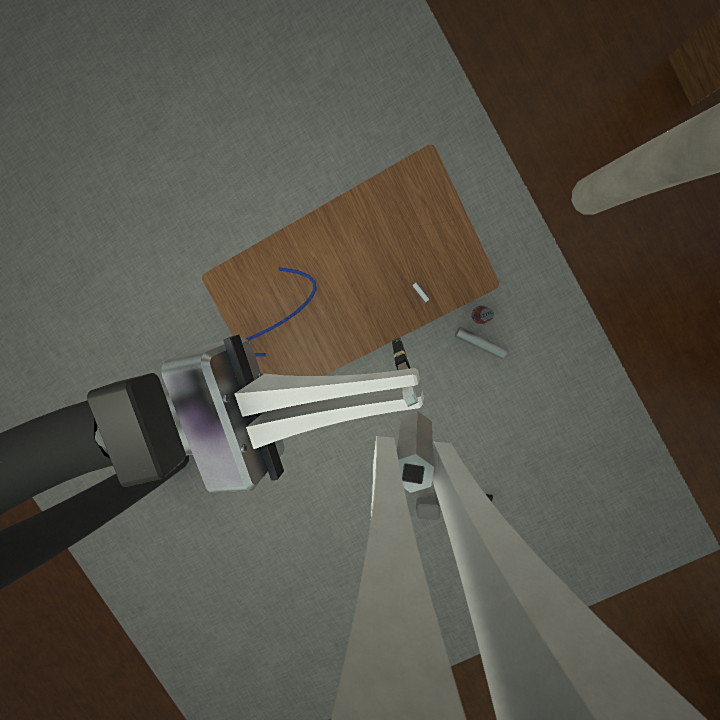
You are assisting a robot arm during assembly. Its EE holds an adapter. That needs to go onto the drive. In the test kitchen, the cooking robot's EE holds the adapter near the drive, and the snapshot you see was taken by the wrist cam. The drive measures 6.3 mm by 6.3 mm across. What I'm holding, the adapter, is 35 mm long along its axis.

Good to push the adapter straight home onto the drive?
No. Tilt the adapter's tail end 7° right, pivoting on its leading end. Roll it 31° counterclockwise, as seen from its tail end. Shift the adapter 0.08 cm right and 0.11 cm away from the camera. Then guide it straight on.
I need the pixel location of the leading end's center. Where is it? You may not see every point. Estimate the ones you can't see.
(415,426)
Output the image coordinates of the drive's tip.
(411,400)
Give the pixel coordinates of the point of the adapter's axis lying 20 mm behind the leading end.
(414,450)
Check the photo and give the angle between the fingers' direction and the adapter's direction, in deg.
9
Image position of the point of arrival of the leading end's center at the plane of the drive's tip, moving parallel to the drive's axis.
(409,398)
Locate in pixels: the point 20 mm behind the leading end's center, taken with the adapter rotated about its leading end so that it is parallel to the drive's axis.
(420,447)
